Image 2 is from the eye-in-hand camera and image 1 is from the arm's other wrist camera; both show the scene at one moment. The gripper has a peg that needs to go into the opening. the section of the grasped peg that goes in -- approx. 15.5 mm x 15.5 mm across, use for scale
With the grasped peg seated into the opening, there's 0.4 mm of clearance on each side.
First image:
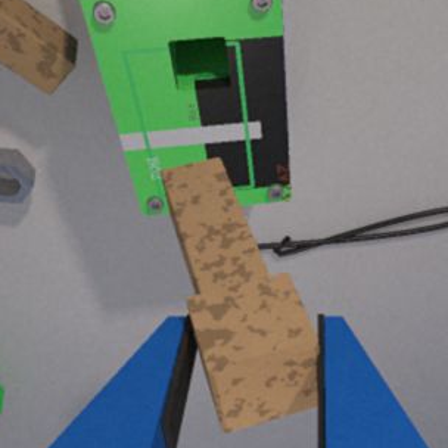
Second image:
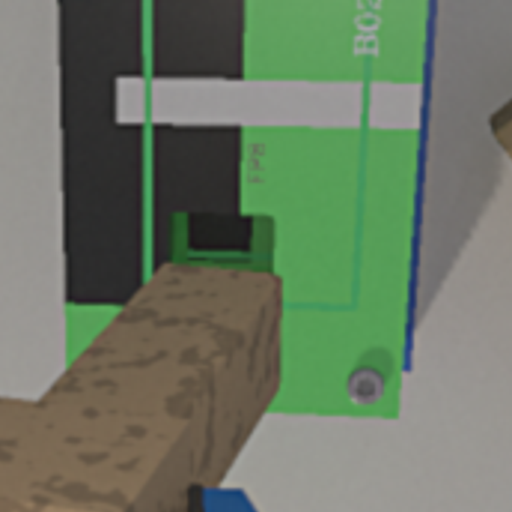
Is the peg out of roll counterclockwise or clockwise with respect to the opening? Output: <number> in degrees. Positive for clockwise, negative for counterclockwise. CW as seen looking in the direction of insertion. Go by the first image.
0

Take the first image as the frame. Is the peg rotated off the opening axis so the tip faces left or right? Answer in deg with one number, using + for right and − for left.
-10

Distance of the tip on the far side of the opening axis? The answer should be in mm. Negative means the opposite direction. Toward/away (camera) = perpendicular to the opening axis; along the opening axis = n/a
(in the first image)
5

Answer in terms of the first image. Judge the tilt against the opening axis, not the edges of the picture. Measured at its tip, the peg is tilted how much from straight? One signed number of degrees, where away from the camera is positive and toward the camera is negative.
+6°

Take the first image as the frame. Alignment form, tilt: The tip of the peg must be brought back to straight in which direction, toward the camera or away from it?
The tip must be brought back 6° toward the camera.
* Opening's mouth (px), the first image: (200, 64)
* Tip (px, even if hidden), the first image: (194, 187)
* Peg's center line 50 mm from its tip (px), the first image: (244, 324)
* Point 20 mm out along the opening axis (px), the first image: (203, 107)
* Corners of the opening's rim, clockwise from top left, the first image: (167, 40), (225, 36), (231, 87), (177, 91)
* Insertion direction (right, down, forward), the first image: [-0.14, -0.82, 0.56]
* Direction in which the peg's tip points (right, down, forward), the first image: [-0.32, -0.73, 0.60]
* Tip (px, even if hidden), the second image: (222, 326)
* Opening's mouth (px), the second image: (220, 266)
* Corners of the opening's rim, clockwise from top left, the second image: (168, 211), (275, 215), (272, 319), (167, 315)
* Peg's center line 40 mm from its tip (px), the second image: (115, 468)
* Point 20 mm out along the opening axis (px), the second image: (208, 304)
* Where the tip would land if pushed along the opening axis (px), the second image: (249, 235)
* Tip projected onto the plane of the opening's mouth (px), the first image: (188, 81)

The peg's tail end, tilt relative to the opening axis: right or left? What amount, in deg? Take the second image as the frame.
Left, 9°

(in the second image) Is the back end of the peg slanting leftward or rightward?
It slants leftward.

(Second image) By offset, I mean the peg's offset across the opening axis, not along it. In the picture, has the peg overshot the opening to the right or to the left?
It has overshot to the right.

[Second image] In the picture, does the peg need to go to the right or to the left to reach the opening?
It needs to go to the left.
